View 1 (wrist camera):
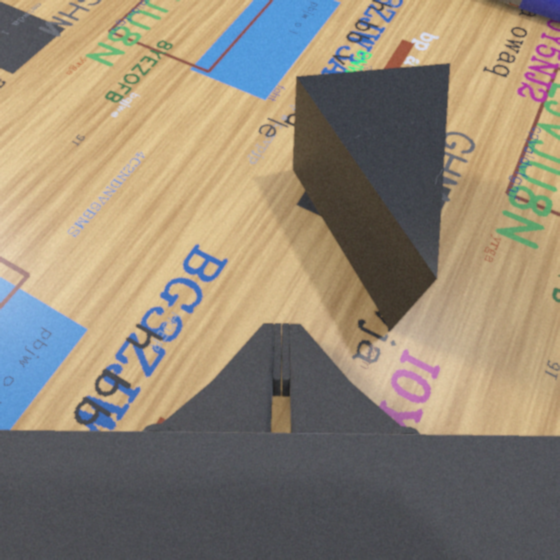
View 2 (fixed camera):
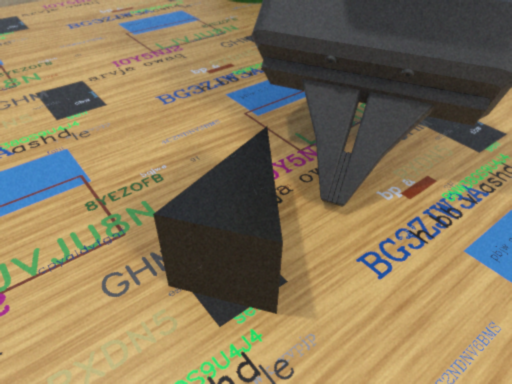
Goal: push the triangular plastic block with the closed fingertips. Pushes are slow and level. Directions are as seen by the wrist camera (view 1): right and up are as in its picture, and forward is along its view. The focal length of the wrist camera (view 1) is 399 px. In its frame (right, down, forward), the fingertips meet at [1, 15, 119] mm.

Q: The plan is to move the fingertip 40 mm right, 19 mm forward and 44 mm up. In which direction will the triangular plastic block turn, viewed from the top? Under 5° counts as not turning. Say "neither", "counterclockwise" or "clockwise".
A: counterclockwise

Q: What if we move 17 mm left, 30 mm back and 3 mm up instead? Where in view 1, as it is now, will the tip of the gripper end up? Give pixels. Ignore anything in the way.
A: [204, 335]

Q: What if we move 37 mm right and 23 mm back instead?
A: [435, 343]

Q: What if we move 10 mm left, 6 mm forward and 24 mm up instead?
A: [250, 251]
